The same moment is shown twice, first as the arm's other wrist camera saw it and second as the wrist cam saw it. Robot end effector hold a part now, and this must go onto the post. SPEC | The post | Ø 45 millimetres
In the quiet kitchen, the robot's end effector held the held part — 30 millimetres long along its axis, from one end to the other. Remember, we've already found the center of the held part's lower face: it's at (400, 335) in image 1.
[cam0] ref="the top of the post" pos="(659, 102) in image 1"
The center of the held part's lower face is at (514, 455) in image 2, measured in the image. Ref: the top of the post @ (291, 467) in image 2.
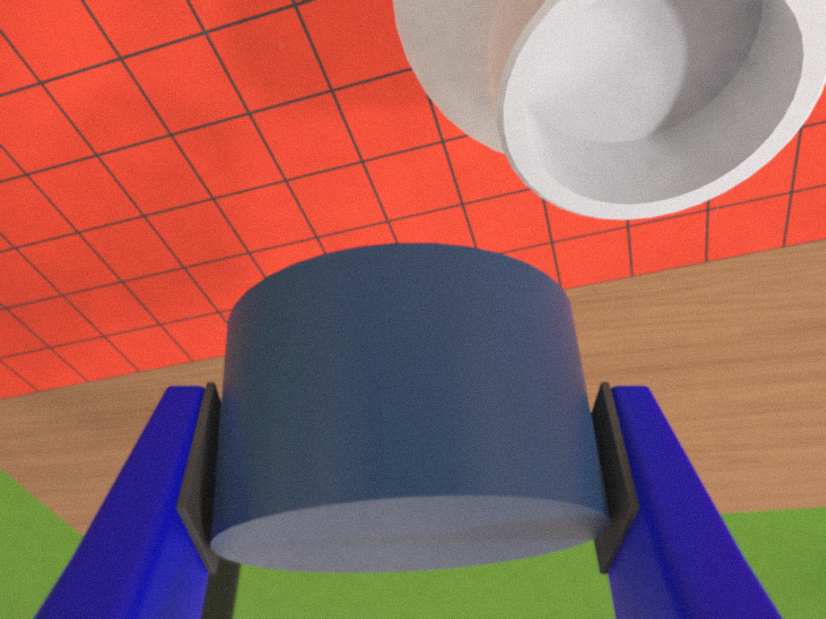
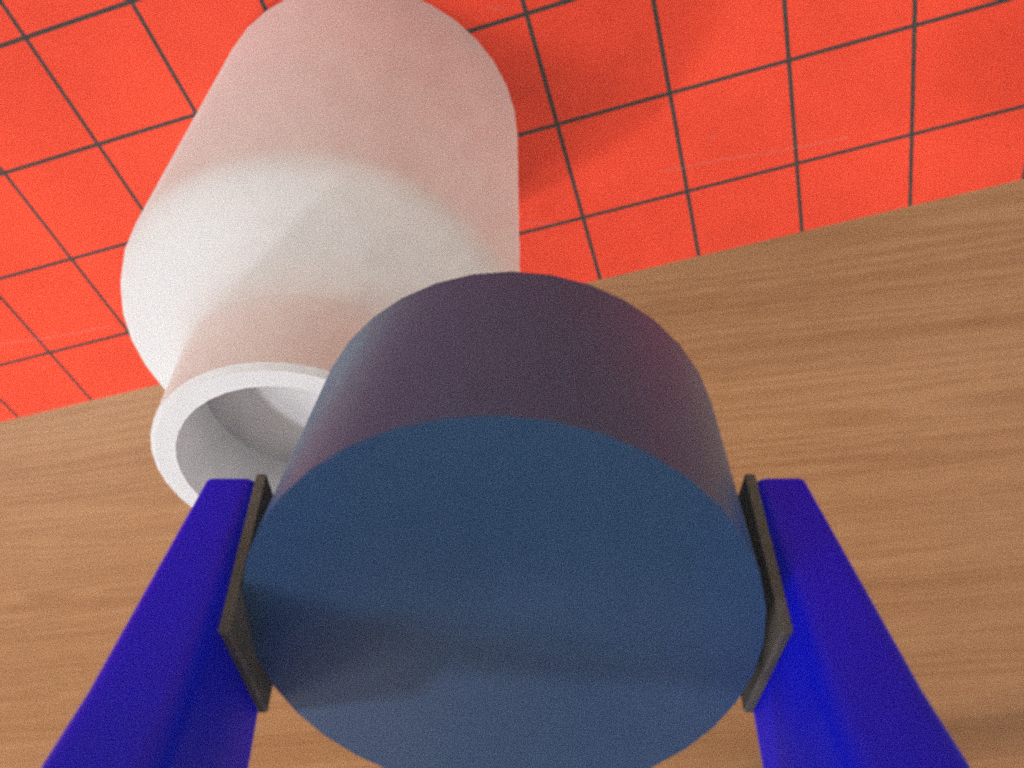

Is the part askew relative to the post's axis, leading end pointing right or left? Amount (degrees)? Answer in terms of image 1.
0°
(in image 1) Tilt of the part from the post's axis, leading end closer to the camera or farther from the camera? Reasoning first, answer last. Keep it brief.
If it were straight, the part would be seen about 51° from end-on
It's seen about 64° from end-on
Its tail end leans 64 - 51 = 13° farther from the camera, so its leading end points closer to the camera
=> Closer
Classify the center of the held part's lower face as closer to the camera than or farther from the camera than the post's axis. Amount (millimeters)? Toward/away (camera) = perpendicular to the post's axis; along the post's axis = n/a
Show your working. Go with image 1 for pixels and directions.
Image 1: leading end at (400, 335), post at (659, 102)
Image 2: leading end at (514, 455), post at (291, 467)
Let g be the gap along the axis, d the offset away from image 1's camera, and s the offset to the right in image 1
s ≈ -41.3 mm
In image 1 it looks 14.6 mm out along the axis: 0.6 g + 0.76 d + 0.25 s = 14.6
In image 2 it looks -7.1 mm out along the axis: 0.77 g - 0.54 d + 0.34 s = -7.1
Solving: g = 20.6 mm, d = 16.5 mm
=> 16.5 mm farther
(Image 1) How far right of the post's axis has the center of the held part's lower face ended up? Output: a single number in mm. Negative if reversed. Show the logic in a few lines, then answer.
Leading end at (400, 335), post at (659, 102)
Gap along the axis ≈ 20.6 mm
Pushed straight on, it lands at (401, 239)
Its miss has a component of 274.5 px left
Scale that way ≈ 6.65 px/mm
Offset = 274.5 / 6.65 = 41.3 mm
=> -41.3
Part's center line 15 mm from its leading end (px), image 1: (405, 432)
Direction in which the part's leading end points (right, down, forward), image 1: [-0.05, -0.88, 0.46]
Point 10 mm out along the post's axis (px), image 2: (280, 516)
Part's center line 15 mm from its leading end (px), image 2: (508, 533)
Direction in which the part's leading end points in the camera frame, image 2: [0.05, -0.52, 0.85]
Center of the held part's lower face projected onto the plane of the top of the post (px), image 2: (513, 347)
